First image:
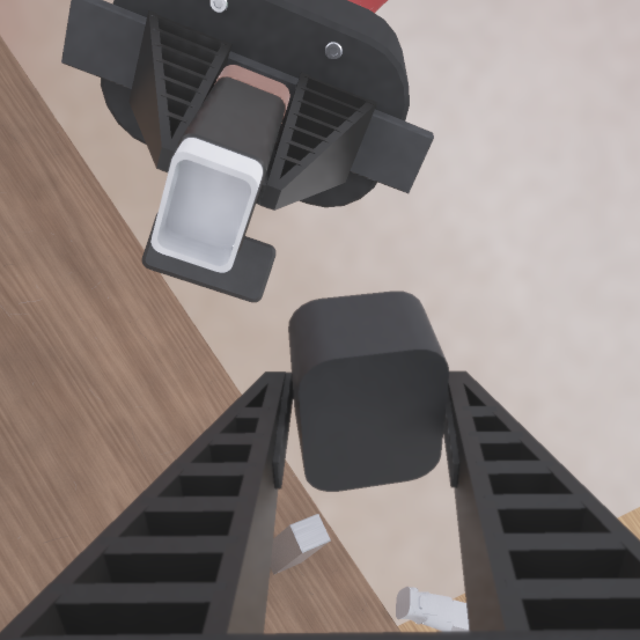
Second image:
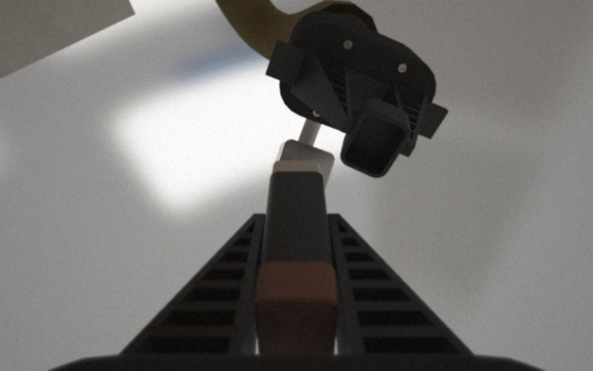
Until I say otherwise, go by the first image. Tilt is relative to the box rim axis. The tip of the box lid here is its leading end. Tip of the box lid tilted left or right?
Left
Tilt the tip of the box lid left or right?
Right
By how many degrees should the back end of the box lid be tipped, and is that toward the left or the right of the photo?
11°, toward the left.
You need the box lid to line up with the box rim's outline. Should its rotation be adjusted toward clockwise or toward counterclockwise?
It should be adjusted toward clockwise.
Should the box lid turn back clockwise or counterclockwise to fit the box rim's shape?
clockwise
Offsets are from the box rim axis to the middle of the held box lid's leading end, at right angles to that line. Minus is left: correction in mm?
-33.2 mm
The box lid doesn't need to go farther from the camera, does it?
No, it doesn't.
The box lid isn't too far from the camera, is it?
Yes, it is.
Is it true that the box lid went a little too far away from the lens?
Yes
